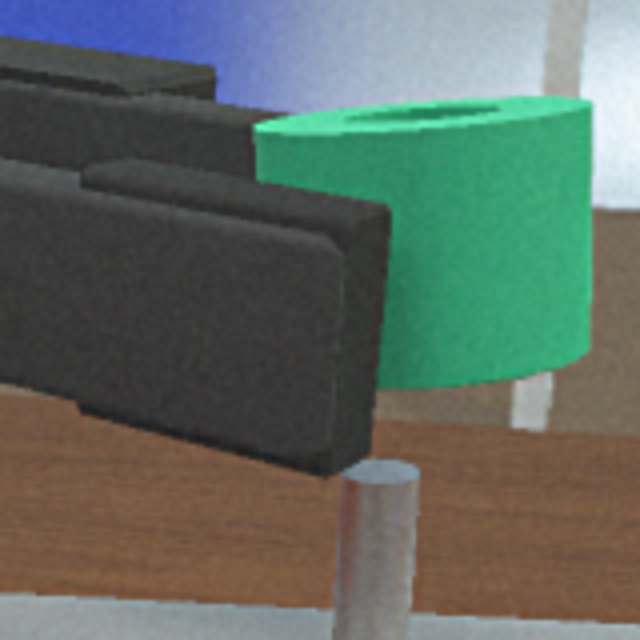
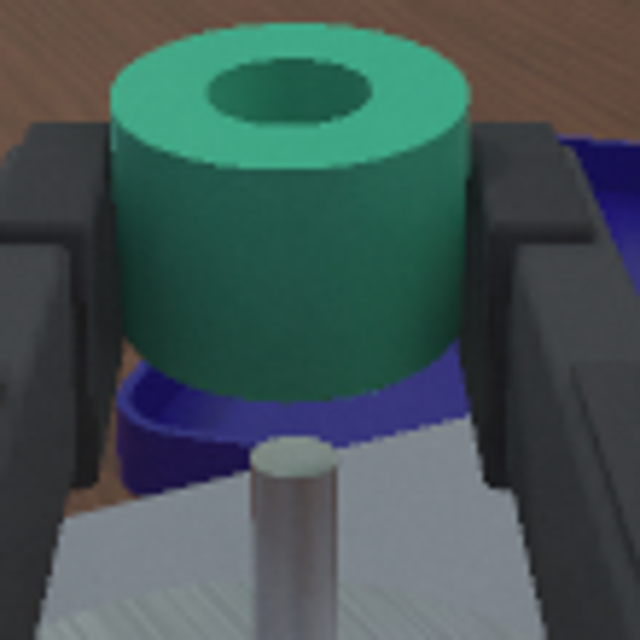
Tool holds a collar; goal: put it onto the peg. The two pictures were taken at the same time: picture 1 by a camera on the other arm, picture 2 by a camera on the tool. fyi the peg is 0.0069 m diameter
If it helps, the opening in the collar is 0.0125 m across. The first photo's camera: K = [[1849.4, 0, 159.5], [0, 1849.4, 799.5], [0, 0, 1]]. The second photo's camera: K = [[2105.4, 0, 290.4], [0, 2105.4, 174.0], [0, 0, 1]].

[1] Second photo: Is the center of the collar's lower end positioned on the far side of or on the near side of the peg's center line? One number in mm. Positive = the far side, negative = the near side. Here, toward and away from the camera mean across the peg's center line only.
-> 3.7
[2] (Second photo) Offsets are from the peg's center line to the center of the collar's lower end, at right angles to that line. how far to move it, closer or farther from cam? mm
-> closer, 3.7 mm
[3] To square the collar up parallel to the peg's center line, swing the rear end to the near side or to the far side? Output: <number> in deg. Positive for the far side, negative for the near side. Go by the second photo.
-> 6
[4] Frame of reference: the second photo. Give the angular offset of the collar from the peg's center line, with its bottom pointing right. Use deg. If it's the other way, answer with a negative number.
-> 1
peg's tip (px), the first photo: x=379, y=471
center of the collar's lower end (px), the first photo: x=426, y=355
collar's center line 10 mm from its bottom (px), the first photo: x=424, y=232
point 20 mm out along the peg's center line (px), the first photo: x=393, y=236
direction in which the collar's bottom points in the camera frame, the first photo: [0.08, 0.91, 0.41]
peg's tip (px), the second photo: x=294, y=456
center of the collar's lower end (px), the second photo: x=292, y=313
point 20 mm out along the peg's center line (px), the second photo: x=293, y=219
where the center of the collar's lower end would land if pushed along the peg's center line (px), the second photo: x=292, y=435
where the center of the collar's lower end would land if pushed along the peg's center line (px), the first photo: x=418, y=478
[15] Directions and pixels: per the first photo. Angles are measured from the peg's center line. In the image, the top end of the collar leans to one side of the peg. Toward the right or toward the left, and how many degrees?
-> Toward the left, 5°
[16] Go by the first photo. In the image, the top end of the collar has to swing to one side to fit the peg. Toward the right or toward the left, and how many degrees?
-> Toward the right, 5°
